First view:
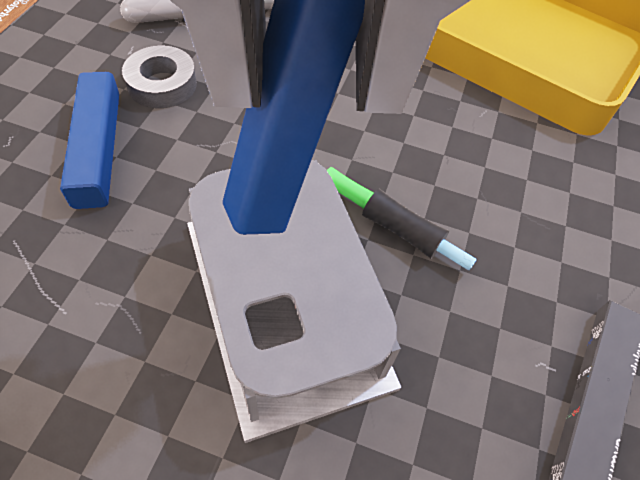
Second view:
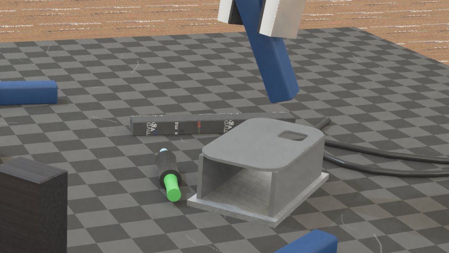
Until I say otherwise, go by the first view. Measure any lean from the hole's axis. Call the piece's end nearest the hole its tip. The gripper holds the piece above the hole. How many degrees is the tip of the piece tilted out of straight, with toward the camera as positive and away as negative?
+16°

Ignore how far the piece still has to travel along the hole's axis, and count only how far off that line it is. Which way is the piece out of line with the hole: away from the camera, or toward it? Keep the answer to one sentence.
It is out of line away from the camera.

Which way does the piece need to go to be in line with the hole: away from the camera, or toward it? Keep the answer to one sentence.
It needs to go toward the camera.

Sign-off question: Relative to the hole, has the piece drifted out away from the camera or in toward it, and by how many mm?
Out away from the camera, 19.3 mm

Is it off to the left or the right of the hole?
left

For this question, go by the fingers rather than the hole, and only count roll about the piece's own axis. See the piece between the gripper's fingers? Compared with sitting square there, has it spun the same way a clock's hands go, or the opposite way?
It has spun the opposite way to a clock's hands, by 24°.

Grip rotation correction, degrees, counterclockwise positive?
-24°

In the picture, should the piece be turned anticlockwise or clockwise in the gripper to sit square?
clockwise

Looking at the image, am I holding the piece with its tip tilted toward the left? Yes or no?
Yes

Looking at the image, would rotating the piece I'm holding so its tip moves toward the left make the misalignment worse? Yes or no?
Yes

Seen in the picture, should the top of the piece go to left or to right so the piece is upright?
left
